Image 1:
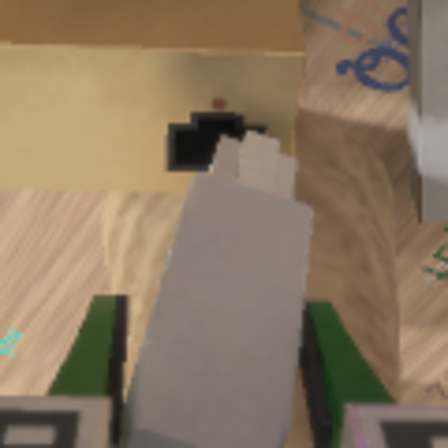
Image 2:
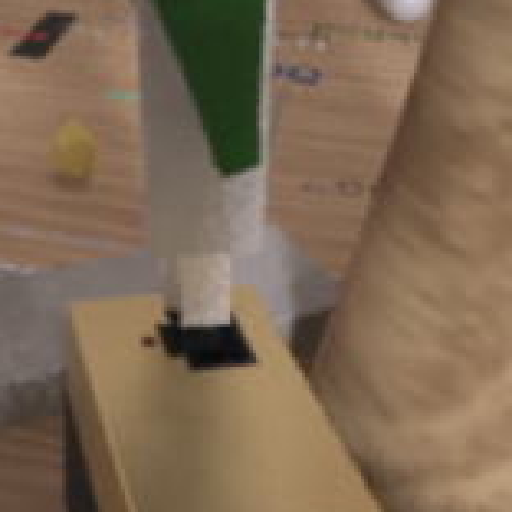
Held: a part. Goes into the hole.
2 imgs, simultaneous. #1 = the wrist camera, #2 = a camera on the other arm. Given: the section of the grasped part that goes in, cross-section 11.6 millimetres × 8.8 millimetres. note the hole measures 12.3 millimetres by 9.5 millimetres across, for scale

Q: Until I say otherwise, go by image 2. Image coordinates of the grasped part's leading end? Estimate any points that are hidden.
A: (201, 296)
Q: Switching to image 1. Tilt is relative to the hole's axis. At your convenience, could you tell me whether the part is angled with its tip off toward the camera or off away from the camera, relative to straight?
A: Away
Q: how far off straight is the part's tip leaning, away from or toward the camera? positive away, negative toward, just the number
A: +8°
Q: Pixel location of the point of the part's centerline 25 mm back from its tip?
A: (230, 276)
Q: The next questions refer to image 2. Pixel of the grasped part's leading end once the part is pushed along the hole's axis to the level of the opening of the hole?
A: (200, 313)
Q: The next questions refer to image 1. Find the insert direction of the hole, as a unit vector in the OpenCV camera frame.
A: [0.01, -0.60, 0.80]
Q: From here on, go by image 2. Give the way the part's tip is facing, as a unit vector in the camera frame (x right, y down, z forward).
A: [0.07, 0.71, 0.70]
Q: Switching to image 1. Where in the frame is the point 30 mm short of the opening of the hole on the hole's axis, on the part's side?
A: (221, 308)
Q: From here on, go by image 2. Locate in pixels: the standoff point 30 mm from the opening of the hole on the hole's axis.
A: (227, 137)
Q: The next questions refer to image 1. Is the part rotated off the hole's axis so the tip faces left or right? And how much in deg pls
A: 10 degrees right
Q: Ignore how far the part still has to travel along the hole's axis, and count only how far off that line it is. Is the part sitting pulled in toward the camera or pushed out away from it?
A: Pushed out away from the camera, 1 mm.
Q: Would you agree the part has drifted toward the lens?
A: No
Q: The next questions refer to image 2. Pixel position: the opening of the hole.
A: (210, 336)
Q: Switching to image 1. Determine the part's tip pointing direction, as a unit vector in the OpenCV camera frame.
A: [0.19, -0.48, 0.86]
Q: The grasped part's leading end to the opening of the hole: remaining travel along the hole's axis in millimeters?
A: 3 mm
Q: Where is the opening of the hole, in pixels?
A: (215, 148)
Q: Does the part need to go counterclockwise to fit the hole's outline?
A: Yes
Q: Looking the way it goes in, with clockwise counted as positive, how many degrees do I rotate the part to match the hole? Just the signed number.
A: -11
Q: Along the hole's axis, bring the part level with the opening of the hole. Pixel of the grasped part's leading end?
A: (252, 150)
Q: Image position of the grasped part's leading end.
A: (253, 163)
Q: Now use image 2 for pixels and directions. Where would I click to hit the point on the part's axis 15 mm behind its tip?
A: (201, 215)
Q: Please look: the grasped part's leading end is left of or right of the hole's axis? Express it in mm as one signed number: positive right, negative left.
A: -2
